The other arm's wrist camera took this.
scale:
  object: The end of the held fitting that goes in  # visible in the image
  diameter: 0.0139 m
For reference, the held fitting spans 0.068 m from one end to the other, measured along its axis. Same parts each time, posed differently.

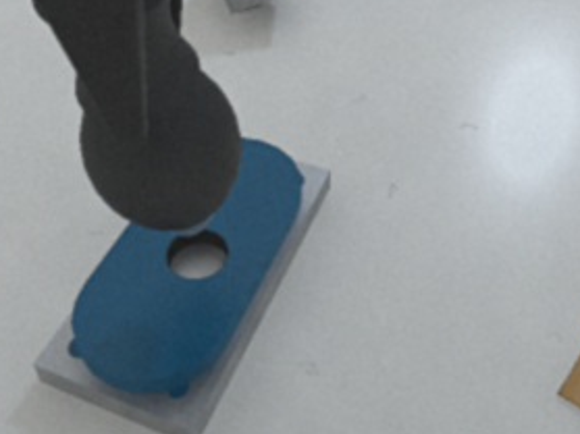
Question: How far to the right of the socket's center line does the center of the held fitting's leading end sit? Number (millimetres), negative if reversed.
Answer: -0.8

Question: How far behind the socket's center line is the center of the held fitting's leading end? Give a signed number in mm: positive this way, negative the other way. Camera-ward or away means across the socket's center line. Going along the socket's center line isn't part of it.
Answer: -2.1

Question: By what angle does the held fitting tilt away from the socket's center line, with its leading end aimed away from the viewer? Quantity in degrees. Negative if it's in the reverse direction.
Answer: 9

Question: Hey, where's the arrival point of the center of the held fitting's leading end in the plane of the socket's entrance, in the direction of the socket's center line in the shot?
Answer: (195, 260)

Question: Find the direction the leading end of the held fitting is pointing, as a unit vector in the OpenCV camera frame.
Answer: [0.11, 0.65, 0.75]

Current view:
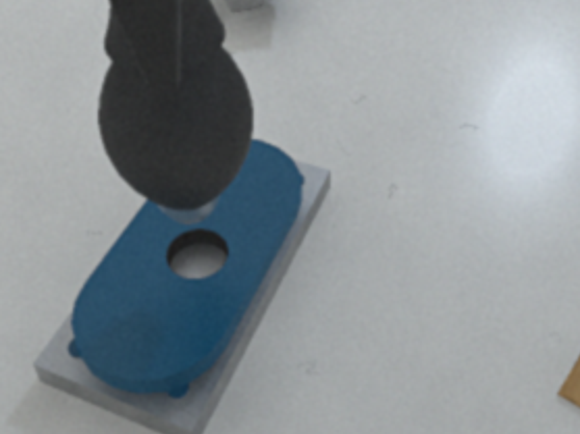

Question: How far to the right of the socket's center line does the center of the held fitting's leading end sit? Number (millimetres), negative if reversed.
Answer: 0.0

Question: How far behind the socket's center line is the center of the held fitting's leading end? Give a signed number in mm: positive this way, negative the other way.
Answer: 0.0

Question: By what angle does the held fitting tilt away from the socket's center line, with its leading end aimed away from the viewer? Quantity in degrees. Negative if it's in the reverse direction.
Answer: 0

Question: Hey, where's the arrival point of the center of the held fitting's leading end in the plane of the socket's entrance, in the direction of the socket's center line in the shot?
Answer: (197, 252)

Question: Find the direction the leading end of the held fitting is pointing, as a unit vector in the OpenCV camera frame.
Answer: [0.04, 0.77, 0.64]

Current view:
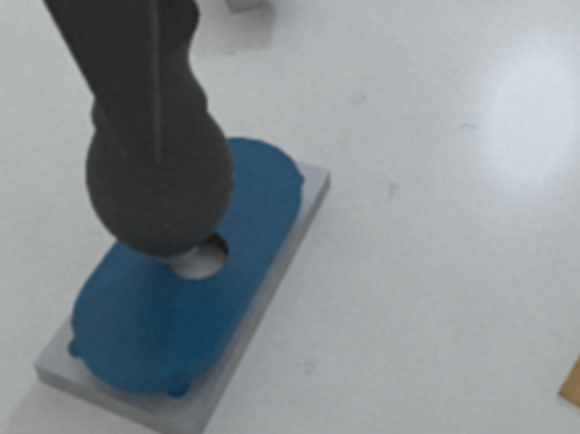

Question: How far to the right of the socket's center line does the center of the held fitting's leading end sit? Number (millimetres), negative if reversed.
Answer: -5.3

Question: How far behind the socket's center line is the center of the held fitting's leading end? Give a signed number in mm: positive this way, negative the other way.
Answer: 1.5

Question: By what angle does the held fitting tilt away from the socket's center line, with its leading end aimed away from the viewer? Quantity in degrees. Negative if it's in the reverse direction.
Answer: 5

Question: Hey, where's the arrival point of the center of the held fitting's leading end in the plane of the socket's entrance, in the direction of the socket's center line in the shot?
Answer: (174, 252)

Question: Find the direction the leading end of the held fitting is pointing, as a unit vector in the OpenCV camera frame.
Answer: [0.01, 0.71, 0.70]

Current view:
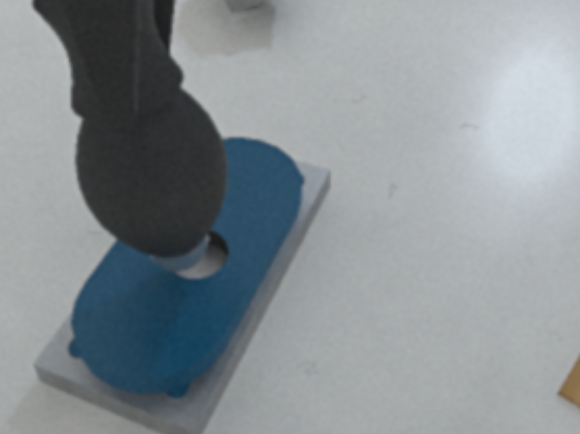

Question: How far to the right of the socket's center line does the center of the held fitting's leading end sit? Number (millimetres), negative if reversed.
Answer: -3.5

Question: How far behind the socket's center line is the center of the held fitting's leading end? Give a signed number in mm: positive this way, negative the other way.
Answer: -3.8

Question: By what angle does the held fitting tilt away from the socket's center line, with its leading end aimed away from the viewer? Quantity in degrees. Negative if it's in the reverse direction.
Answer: -7

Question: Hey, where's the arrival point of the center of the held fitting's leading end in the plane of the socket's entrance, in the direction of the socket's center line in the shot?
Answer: (184, 268)

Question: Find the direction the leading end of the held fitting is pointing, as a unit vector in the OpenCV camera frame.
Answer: [0.17, 0.82, 0.55]

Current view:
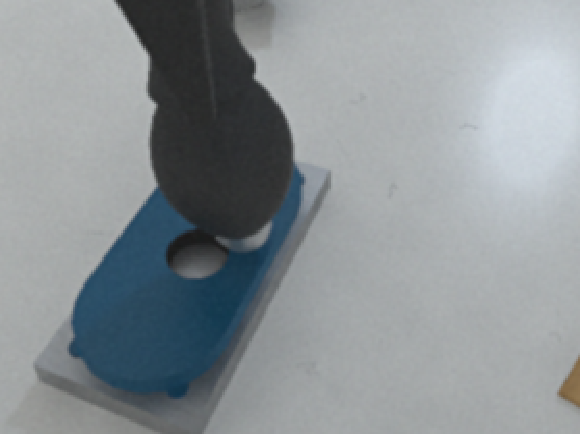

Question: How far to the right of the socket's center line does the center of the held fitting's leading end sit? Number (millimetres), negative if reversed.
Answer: 11.9

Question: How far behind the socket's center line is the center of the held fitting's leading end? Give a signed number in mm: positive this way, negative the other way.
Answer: 0.6

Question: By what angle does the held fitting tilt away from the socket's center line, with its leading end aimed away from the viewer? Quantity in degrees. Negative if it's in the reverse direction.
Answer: -5

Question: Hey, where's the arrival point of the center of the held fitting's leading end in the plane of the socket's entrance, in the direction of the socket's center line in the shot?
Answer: (246, 244)

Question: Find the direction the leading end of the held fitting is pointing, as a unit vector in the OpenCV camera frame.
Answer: [0.18, 0.80, 0.58]

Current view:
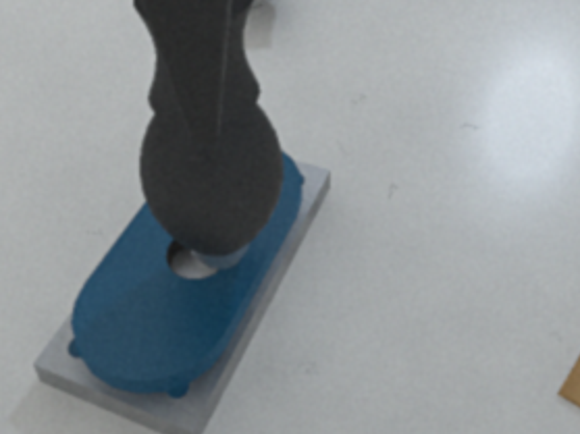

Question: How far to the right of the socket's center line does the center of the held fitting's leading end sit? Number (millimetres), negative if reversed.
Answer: 5.5

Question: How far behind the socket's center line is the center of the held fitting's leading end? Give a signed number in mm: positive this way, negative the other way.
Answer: -1.4

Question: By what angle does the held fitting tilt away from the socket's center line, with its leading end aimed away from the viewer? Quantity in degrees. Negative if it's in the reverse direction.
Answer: -4

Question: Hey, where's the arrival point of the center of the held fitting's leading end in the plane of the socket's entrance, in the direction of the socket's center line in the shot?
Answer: (220, 253)

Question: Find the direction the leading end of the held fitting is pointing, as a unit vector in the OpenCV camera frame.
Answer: [0.03, 0.81, 0.58]

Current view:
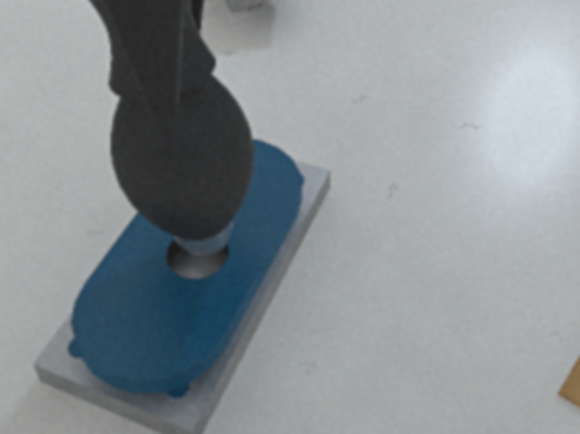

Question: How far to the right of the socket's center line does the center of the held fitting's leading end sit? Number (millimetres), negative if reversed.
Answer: 2.6

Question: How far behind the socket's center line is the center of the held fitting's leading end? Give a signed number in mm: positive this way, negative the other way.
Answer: 1.3

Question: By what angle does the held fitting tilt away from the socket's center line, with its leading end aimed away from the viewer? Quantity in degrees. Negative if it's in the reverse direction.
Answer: -10

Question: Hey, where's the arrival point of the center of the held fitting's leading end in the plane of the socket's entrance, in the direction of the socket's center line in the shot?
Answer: (207, 246)

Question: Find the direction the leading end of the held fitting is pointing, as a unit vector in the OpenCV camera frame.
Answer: [0.15, 0.85, 0.51]

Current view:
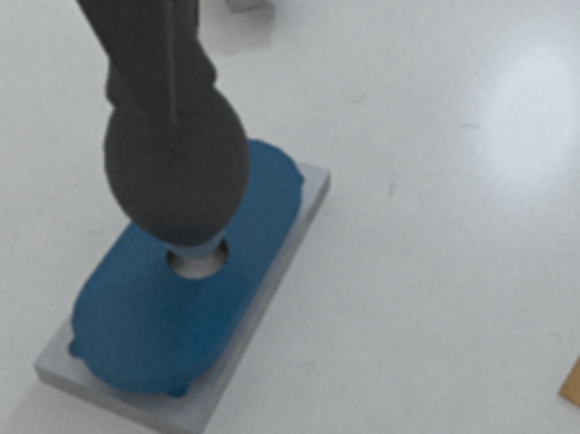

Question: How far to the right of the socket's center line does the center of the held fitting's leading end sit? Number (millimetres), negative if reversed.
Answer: 0.1

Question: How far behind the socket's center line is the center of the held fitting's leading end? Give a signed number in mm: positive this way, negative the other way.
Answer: 0.0

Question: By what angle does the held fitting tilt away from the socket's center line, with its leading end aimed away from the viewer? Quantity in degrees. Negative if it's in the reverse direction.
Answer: -5

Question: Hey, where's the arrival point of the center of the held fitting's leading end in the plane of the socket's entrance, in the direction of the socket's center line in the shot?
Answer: (197, 252)

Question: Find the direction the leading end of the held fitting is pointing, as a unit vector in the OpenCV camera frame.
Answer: [0.09, 0.81, 0.58]
